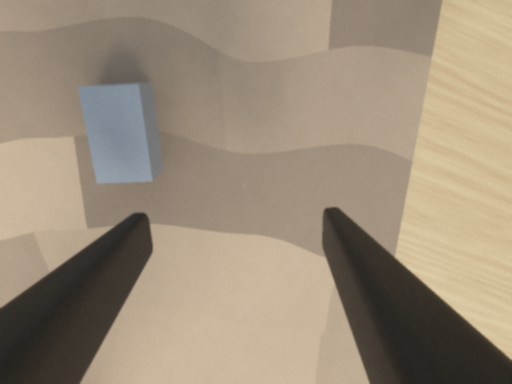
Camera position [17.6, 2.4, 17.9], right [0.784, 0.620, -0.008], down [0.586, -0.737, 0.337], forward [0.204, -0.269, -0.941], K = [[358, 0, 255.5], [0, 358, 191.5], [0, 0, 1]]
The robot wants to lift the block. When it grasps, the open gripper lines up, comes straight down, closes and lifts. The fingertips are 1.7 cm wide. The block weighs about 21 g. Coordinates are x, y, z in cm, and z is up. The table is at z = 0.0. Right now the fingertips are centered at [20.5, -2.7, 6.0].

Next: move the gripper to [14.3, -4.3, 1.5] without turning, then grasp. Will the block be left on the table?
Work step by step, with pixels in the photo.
Open fingertips: [45, 138] and [180, 134]
Their height above the table: 1.5 cm
Way in: clear.
The fingers overlap it by 0.5 cm from their tips.
Width at the pads: 2.6 cm
Once gripped, the pads press on it head-on.
Weight: about 21 g
Center of mass: [124, 132], 0.1 cm horizontally from the middle of where it's gripped
The pads can hold that.
Answer: No

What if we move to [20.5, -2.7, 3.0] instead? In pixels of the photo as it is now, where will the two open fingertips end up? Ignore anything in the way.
[170, 202] and [311, 198]

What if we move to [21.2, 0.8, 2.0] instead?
[230, 147] and [370, 143]

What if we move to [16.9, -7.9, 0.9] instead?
[66, 221] and [187, 217]

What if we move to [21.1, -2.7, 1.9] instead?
[184, 201] and [316, 197]
